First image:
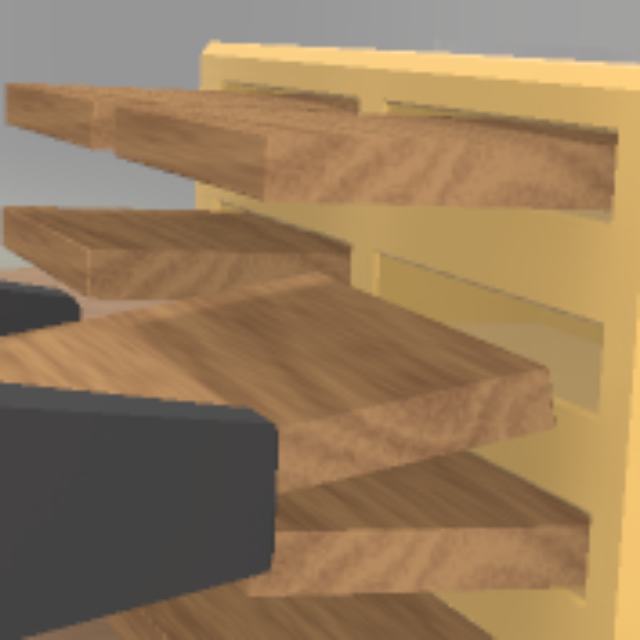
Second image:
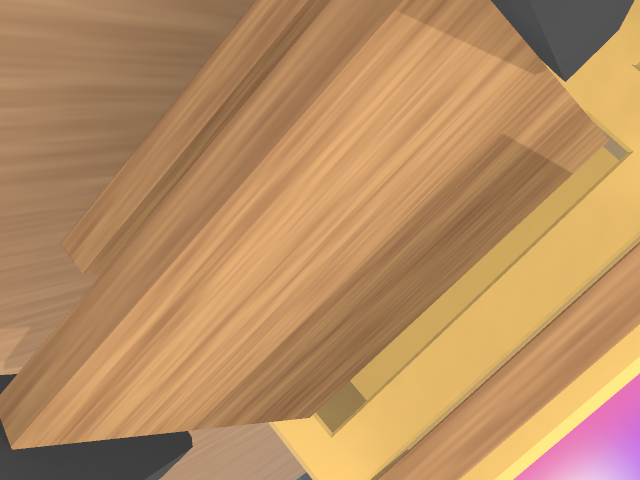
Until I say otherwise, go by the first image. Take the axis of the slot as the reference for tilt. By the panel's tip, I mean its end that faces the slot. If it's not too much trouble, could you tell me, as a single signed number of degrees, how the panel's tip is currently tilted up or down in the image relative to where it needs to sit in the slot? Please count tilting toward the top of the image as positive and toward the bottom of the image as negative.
+12.0°
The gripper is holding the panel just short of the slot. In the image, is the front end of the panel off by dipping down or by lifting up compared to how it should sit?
up
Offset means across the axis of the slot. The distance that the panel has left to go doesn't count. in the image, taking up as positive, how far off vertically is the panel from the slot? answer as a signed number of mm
-1.7 mm
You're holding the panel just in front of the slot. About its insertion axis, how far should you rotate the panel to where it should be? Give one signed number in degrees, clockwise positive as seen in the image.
-1.9°
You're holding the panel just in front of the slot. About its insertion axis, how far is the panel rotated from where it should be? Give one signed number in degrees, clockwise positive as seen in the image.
+1.9°
